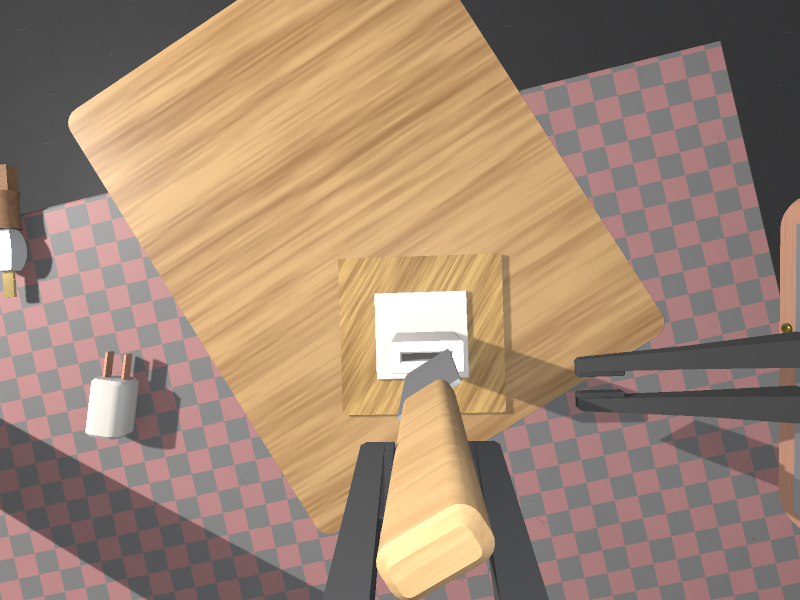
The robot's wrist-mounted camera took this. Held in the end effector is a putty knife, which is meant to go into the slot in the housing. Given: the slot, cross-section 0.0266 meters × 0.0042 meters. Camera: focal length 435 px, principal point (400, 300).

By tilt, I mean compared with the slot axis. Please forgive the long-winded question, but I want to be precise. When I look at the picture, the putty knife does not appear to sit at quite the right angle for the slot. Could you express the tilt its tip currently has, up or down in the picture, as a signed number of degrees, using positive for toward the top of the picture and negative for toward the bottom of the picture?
+2°

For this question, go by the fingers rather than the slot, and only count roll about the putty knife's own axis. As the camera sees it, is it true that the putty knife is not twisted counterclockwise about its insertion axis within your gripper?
No

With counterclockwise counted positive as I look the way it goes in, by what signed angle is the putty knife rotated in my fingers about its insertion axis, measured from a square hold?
31°

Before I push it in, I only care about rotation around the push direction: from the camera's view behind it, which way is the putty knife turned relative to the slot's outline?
Counterclockwise

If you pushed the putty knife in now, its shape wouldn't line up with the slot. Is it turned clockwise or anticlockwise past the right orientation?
It's turned anticlockwise past it.
